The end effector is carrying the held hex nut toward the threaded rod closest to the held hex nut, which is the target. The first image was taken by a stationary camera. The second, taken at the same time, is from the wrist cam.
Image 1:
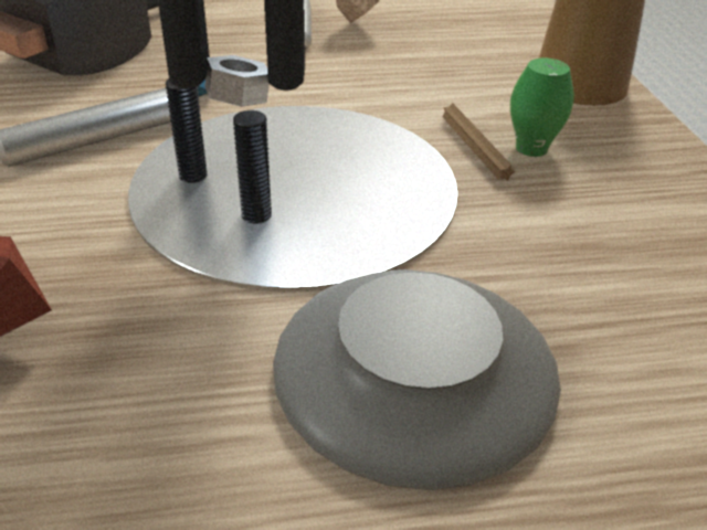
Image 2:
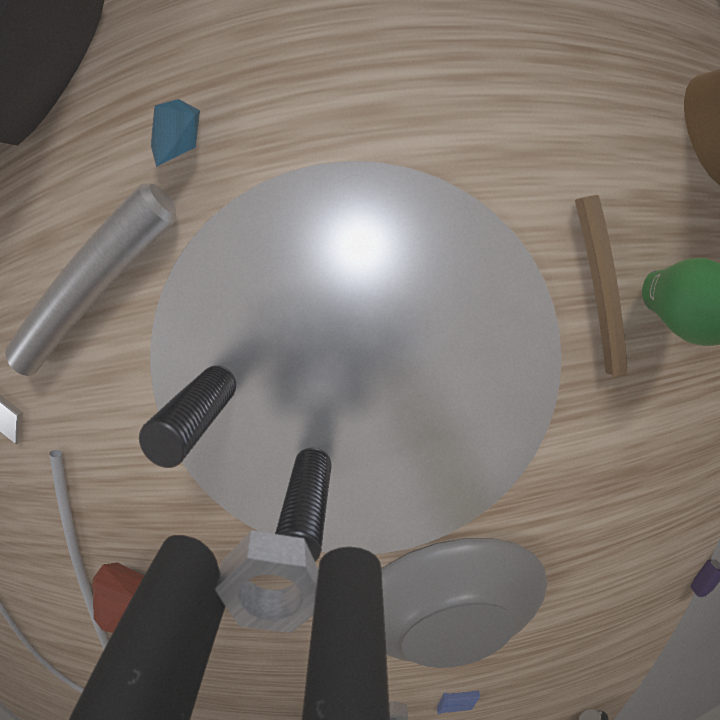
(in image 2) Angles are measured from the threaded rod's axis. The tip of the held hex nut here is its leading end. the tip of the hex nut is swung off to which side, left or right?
left

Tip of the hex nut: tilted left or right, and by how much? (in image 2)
Left by 7°

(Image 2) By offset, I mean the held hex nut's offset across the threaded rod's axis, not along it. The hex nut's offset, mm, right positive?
-5 mm

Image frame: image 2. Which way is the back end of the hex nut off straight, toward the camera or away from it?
Toward the camera, by 10°.
